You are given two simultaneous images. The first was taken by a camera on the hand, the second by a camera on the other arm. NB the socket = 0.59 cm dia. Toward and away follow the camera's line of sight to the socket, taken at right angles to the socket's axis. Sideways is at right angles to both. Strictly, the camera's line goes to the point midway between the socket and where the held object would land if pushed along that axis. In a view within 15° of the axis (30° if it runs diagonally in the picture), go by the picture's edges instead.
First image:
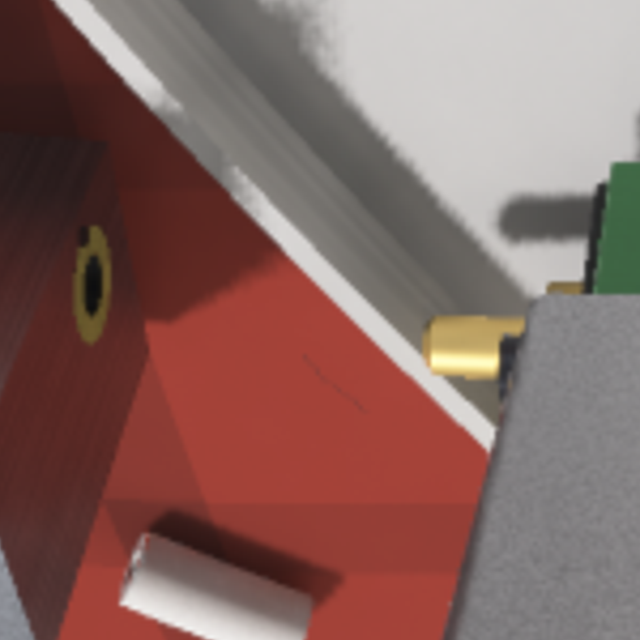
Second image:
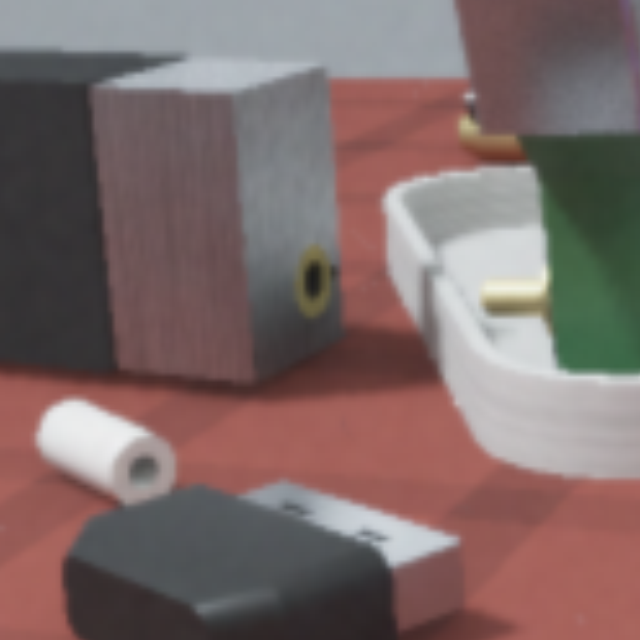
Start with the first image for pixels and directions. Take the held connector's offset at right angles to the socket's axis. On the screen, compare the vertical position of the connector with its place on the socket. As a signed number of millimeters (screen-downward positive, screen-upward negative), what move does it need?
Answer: -3.2 mm
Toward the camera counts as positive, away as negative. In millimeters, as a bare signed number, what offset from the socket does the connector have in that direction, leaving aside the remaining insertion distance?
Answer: -2.2
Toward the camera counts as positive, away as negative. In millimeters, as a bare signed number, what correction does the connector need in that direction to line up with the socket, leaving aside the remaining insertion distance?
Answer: 2.2
